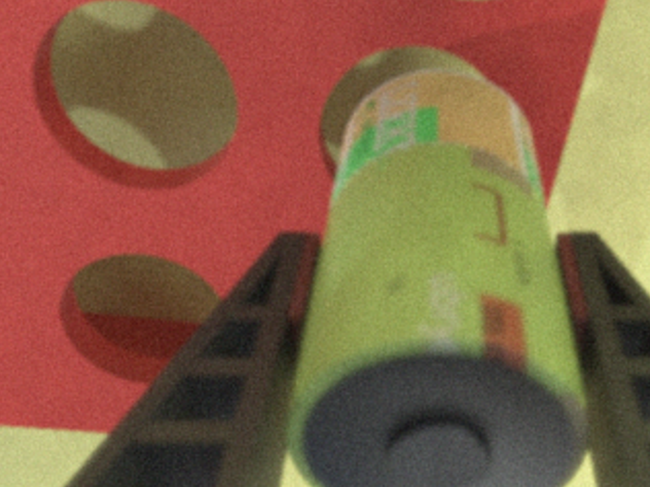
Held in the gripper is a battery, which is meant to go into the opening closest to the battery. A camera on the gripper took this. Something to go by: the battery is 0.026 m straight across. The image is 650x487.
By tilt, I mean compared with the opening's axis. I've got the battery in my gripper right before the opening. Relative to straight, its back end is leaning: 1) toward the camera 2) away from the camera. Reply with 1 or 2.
2
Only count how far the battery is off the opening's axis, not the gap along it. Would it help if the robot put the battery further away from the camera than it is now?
No
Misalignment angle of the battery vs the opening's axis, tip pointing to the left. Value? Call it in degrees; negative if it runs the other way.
-5
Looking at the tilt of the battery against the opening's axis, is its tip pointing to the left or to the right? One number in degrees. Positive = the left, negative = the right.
-5
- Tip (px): (438, 158)
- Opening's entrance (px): (412, 139)
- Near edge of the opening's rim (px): (397, 47)
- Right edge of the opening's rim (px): (503, 126)
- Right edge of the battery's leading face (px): (532, 148)
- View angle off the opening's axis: 23°
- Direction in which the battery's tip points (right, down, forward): [0.00, -0.63, 0.77]
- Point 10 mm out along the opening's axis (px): (415, 169)
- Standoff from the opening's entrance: 6.0 mm
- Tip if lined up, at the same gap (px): (414, 156)
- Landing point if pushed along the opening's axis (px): (435, 141)
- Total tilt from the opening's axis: 7°
